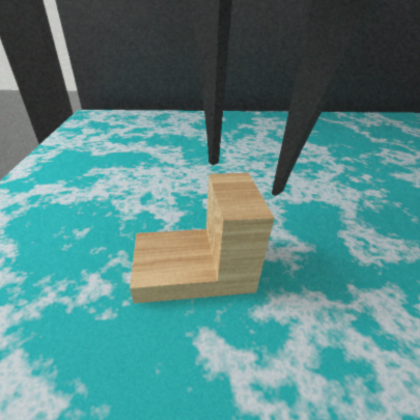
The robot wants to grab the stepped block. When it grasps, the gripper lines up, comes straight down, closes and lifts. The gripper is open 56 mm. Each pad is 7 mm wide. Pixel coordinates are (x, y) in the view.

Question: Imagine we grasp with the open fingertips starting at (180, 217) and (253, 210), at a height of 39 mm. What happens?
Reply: It's held firmly, and lifts cleanly.
